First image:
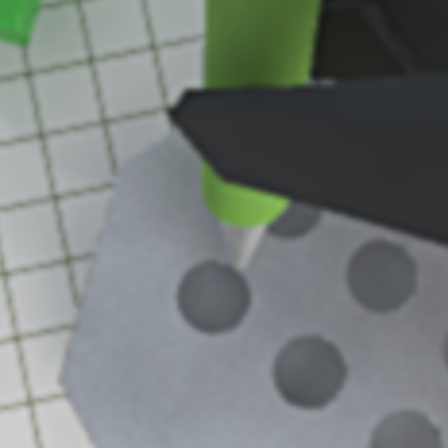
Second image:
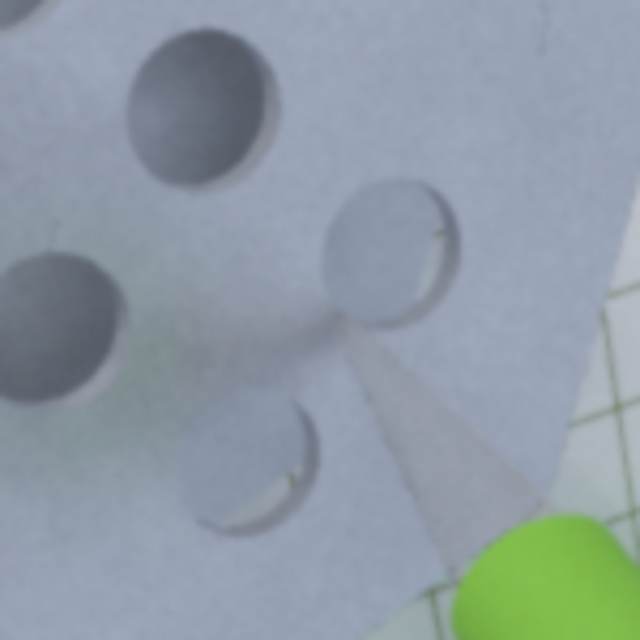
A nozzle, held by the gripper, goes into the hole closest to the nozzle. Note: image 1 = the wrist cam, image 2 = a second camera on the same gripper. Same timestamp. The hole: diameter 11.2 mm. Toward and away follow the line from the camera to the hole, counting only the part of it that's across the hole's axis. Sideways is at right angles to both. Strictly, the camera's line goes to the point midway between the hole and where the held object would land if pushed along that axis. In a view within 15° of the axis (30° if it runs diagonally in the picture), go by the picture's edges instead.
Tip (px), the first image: (239, 265)
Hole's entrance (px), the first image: (213, 297)
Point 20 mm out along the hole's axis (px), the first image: (218, 298)
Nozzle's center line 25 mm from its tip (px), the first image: (244, 199)
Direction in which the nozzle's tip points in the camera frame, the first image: [-0.01, 0.46, 0.89]
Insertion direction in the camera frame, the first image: [-0.02, 0.13, 0.99]
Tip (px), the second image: (346, 327)
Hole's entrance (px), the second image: (392, 255)
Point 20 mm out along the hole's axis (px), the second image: (528, 324)
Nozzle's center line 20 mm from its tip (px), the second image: (470, 497)
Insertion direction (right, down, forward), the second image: [-0.47, -0.31, 0.83]
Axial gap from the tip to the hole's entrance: 0.5 mm
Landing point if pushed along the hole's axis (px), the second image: (343, 325)
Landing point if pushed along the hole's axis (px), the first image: (239, 265)
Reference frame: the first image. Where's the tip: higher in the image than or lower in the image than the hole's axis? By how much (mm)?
4.8 mm higher
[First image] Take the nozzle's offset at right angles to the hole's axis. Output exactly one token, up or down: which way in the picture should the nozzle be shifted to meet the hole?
down
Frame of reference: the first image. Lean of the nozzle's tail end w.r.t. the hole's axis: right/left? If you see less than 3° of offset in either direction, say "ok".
ok
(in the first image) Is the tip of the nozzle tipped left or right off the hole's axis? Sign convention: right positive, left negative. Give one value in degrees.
1
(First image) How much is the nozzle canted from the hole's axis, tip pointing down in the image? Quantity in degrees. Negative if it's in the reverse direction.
20
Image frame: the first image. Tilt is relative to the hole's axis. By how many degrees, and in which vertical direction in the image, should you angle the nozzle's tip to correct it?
20° up
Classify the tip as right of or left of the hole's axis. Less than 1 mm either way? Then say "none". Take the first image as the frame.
Right
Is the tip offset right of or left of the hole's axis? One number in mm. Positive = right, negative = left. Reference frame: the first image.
3.8
